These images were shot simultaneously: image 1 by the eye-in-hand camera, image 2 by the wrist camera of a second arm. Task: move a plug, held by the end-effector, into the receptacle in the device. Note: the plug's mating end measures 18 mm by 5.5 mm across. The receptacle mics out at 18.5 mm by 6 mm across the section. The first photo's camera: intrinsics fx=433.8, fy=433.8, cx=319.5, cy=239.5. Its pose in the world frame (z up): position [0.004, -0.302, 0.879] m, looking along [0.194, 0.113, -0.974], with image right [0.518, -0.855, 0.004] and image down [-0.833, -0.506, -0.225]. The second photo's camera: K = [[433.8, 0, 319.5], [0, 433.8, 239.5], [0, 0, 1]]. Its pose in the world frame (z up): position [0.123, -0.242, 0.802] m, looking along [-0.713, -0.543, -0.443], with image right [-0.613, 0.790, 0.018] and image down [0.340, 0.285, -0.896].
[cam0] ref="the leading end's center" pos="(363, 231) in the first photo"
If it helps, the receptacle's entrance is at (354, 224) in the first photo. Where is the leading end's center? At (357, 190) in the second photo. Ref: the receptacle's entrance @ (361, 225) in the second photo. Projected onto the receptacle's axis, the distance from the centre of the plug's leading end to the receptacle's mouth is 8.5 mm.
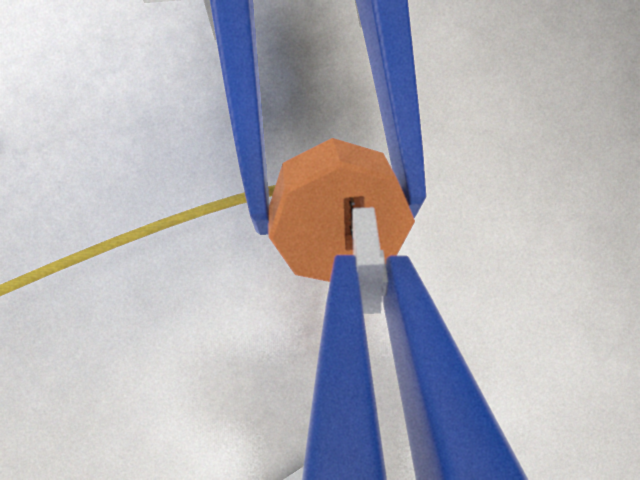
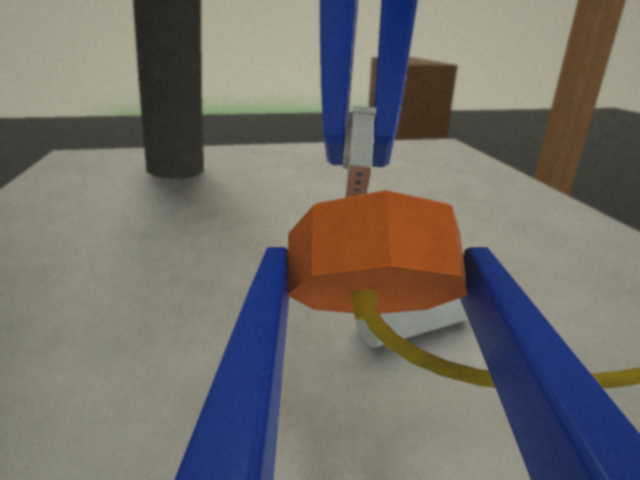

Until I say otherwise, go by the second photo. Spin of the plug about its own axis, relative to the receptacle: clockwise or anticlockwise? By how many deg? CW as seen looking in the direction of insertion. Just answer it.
1° anticlockwise
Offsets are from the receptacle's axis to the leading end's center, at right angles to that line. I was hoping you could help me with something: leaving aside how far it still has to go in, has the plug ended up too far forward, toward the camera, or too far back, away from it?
forward
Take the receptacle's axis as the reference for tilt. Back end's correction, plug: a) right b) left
b
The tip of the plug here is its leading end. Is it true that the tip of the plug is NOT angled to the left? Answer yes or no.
no
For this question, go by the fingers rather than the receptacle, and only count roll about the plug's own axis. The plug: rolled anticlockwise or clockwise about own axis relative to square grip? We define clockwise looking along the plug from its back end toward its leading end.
anticlockwise
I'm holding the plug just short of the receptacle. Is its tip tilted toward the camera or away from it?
Toward the camera.
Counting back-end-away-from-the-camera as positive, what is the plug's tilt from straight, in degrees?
11 degrees
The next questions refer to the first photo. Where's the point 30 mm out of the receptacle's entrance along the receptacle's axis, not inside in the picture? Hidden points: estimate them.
(375, 293)
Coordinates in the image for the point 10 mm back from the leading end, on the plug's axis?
(366, 259)
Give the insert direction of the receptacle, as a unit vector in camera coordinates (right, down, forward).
[-0.10, -0.57, 0.81]
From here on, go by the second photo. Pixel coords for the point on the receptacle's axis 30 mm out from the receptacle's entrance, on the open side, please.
(357, 126)
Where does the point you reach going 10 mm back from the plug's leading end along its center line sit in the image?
(359, 161)
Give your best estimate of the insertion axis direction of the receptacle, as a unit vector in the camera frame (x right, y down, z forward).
[0.00, 0.93, -0.38]
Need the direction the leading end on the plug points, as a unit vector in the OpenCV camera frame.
[-0.10, 0.83, -0.54]
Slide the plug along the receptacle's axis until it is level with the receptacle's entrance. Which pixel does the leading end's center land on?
(358, 220)
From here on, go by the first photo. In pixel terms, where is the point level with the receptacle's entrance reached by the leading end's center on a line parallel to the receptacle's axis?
(357, 215)
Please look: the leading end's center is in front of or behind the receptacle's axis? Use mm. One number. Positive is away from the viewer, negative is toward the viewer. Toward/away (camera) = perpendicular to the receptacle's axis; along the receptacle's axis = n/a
-2.6
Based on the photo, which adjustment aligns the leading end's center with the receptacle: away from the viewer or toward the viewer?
away
